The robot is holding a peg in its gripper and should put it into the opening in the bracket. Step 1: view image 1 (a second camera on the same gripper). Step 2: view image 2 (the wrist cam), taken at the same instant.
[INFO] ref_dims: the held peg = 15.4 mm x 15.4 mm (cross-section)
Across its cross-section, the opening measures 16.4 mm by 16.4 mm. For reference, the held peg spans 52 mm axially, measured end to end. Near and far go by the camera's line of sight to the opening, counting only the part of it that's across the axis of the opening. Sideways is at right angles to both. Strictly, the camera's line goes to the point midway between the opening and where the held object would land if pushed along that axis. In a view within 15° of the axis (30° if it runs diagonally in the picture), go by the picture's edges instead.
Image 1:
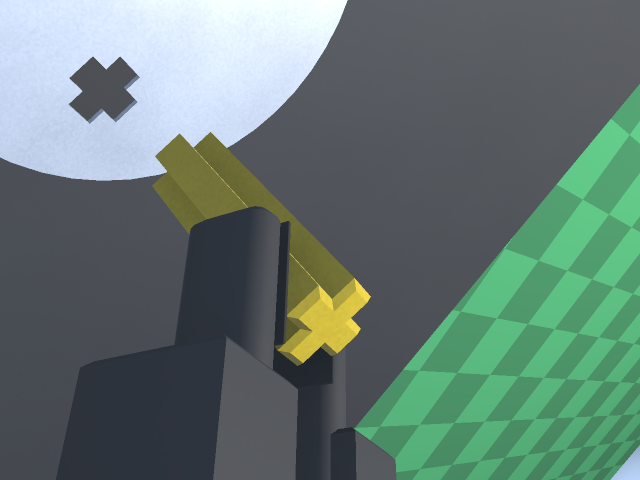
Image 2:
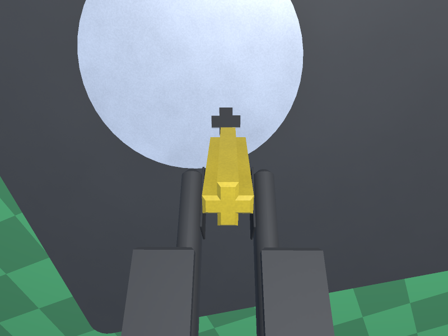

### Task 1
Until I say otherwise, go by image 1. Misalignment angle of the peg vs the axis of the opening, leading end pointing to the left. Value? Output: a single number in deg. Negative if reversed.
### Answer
-1
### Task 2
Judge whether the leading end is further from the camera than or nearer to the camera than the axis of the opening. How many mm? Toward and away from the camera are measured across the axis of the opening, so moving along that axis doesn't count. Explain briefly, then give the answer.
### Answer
Image 1: leading end at [188, 165], opening at [104, 90]
Image 2: leading end at [228, 143], opening at [225, 121]
Let g be the gap along the axis, d the offset away from image 1's camera, and s the offset to the right in image 1
s ≈ 2.6 mm
In image 1 it looks 20.6 mm out along the axis: 0.51 g + 0.86 d - 0.01 s = 20.6
In image 2 it looks 0.0 mm across the axis (right is positive): 0.99 d + 0.14 s = 0.0
Solving: g = 41.1 mm, d = -0.4 mm
Answer: 0.4 mm nearer
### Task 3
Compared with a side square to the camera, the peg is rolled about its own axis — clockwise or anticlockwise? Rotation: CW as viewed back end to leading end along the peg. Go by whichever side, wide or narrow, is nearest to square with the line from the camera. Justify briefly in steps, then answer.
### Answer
Across its leading end, its midline runs from [163, 188] to [213, 142]
Square to the camera, that would run from [162, 187] to [214, 144]
So it's rolled about 3° anticlockwise
Answer: Anticlockwise
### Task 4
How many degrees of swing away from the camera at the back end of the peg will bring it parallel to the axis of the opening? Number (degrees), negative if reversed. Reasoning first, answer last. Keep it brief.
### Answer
If it were straight, the peg would be seen about 39° from end-on
It's seen about 37° from end-on
Its back end leans 39 - 37 = 2° nearer to the camera, so its leading end points further from the camera
Answer: +2
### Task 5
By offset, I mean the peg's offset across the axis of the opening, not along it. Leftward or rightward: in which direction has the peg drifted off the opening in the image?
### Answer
Rightward
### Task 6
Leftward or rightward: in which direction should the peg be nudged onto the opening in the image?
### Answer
Leftward
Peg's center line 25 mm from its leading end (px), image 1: [246, 232]
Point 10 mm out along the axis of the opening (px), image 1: [120, 108]
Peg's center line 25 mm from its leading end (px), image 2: [227, 167]
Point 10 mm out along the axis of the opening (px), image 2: [226, 127]
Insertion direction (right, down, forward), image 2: [-0.02, -0.42, 0.91]
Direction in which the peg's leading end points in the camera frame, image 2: [0.01, -0.44, 0.90]
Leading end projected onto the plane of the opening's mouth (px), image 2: [225, 117]
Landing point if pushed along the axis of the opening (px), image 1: [112, 82]
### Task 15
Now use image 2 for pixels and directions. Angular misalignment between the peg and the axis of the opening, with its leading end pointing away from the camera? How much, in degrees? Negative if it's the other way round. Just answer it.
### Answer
-1
